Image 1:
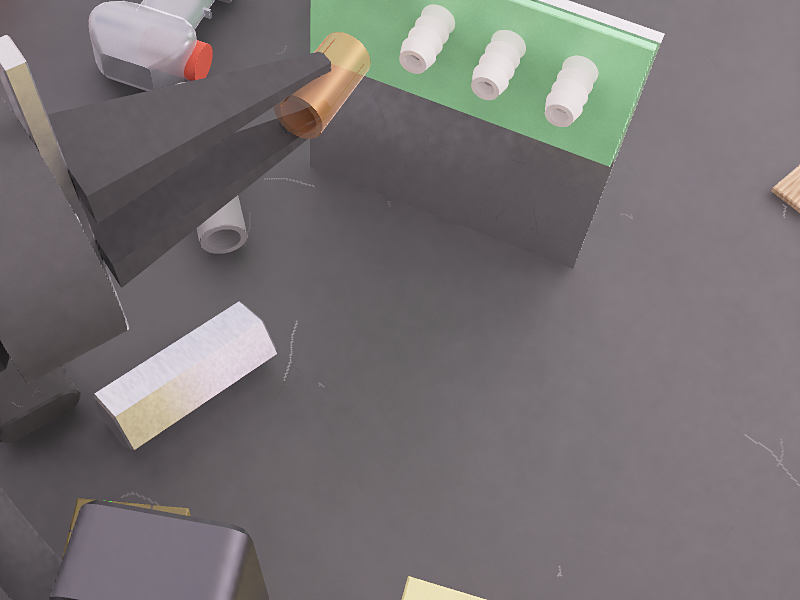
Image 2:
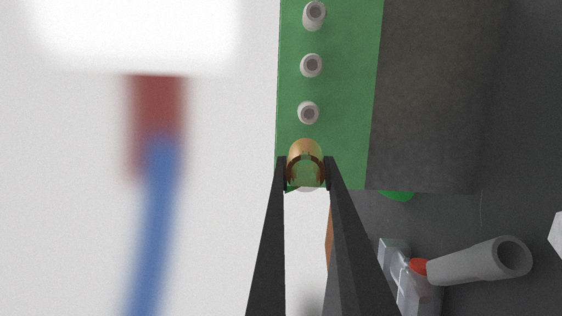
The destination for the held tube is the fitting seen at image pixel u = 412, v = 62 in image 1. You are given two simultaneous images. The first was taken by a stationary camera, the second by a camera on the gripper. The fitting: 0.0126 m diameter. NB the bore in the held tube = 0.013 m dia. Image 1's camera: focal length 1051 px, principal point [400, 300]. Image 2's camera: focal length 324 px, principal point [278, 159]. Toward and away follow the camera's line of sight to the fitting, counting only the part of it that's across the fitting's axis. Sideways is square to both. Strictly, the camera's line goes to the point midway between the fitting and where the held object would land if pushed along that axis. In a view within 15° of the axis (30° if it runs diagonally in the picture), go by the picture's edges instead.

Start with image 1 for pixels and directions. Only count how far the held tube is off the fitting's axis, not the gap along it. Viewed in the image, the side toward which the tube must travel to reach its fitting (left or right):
Right
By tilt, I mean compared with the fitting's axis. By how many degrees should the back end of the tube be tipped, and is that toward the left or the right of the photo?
3°, toward the right.
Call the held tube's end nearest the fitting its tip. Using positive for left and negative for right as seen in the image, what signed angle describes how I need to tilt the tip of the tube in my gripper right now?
3°
